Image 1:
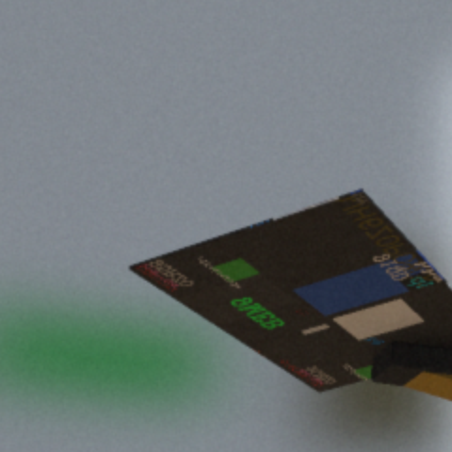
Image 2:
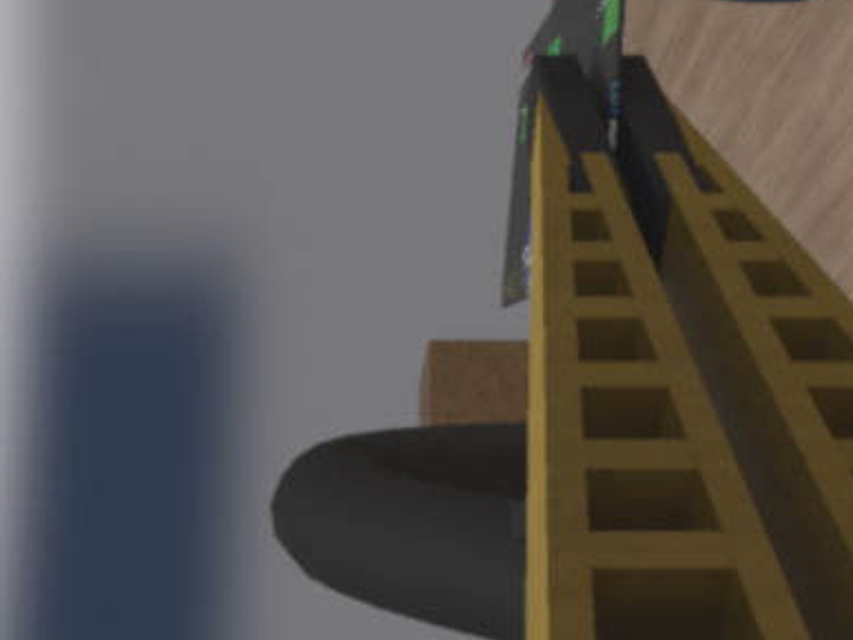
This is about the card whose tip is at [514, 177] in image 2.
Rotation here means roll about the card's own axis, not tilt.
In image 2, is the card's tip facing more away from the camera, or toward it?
away

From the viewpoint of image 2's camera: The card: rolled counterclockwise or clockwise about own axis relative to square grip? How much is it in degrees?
7° clockwise

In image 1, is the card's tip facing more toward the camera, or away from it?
toward

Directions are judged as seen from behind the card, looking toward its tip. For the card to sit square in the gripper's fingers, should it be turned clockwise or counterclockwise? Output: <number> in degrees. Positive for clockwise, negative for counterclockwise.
-7
